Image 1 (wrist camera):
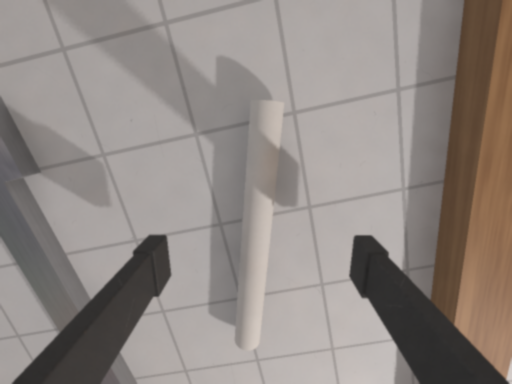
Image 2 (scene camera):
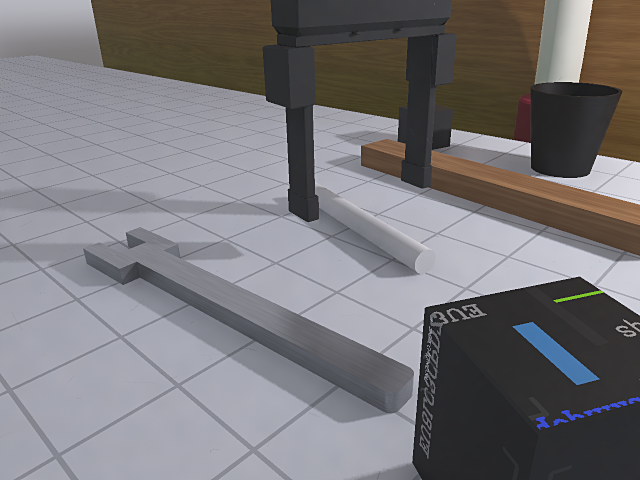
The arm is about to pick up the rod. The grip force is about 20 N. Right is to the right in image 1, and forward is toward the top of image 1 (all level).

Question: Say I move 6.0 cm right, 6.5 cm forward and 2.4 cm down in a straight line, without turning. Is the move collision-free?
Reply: No
